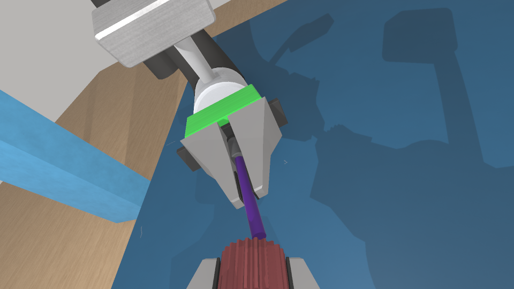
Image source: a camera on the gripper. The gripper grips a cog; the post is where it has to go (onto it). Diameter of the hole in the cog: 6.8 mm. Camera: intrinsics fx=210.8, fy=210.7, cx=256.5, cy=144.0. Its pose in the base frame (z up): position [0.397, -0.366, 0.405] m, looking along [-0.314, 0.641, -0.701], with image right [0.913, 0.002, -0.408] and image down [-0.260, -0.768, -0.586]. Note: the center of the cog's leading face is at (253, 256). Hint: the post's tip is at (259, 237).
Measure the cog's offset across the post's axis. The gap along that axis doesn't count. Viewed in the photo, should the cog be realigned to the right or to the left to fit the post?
Right
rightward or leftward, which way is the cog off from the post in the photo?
leftward
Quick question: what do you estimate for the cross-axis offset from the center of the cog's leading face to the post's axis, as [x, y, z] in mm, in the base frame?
[3.6, 0.8, -2.2]
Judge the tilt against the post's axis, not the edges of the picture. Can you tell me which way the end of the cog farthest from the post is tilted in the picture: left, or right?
Left
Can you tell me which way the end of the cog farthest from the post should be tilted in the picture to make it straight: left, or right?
Right
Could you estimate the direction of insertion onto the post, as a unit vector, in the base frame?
[-0.33, 0.93, -0.19]
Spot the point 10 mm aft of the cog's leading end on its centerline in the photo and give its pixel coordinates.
(253, 283)
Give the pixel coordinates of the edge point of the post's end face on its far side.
(260, 241)
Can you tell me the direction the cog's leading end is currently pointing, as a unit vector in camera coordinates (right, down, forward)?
[-0.02, -0.53, 0.85]
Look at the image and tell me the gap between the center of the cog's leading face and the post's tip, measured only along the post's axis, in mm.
7.9
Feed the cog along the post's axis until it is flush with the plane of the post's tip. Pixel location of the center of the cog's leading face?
(249, 238)
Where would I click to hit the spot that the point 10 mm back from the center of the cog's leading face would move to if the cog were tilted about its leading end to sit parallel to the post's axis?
(258, 282)
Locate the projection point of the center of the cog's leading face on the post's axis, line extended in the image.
(263, 254)
